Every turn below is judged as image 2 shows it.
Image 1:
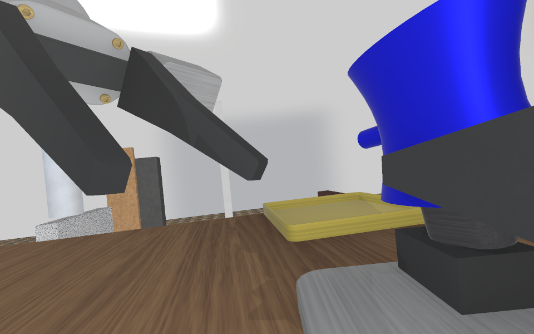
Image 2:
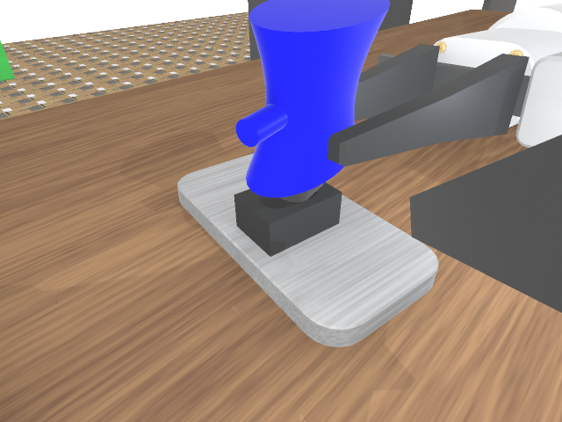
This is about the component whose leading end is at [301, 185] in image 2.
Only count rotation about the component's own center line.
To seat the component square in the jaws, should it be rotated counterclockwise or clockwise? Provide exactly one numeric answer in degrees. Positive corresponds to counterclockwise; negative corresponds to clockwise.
-17.7
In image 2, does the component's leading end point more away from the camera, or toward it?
away
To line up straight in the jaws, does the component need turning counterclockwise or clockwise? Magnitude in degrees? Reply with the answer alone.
clockwise, 17.7 deg
